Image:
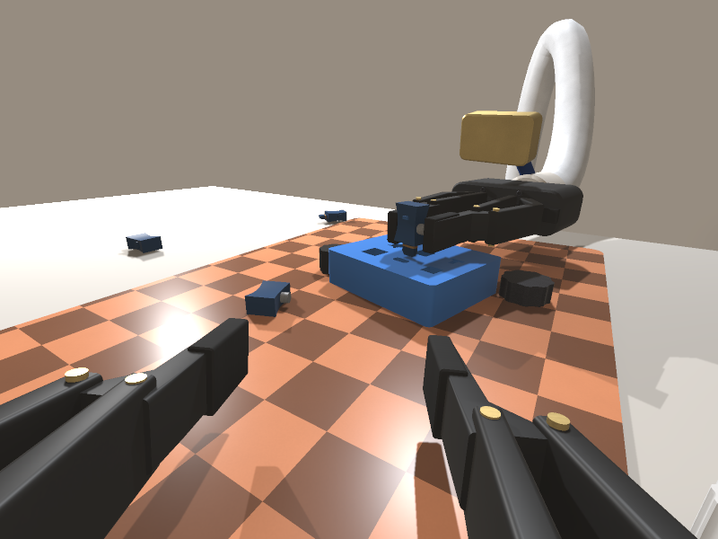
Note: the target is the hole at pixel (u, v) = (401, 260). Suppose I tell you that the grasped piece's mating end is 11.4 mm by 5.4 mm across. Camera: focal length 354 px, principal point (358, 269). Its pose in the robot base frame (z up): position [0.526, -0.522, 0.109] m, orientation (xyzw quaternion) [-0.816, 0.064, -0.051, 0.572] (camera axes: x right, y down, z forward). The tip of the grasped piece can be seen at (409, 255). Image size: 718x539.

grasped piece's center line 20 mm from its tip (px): (411, 227)
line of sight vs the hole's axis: 71.8°
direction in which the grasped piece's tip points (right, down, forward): [-0.01, 0.94, 0.34]
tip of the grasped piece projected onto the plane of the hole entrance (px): (409, 257)
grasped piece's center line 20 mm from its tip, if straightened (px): (411, 227)
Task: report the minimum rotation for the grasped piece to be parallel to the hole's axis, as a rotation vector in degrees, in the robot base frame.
[0, 0, 0]
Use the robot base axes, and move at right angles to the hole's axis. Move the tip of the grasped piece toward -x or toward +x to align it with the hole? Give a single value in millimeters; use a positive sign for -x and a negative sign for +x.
7.3
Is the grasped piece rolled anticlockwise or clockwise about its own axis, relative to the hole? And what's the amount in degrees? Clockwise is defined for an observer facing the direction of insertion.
Can't tell exactly from this view: somewhere between 7.0° clockwise and 22.0° anticlockwise. A closer look or another angle would help.
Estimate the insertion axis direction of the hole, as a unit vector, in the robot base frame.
[0.00, 0.00, -1.00]
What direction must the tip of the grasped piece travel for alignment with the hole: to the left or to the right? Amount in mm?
5.4 mm left
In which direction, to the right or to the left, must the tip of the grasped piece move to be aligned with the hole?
left
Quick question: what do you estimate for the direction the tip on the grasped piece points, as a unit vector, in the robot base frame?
[0.00, 0.00, -1.00]
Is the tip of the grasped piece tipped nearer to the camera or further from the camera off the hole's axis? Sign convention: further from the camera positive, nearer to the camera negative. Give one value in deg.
0.0
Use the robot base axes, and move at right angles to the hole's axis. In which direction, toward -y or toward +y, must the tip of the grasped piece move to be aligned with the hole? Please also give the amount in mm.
5.2 mm -y
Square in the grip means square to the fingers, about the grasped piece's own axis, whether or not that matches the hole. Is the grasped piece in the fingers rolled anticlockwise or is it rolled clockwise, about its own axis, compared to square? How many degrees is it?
Unclear from this view: somewhere between 9.0° clockwise and 20.0° anticlockwise. A closer look or another angle would help.
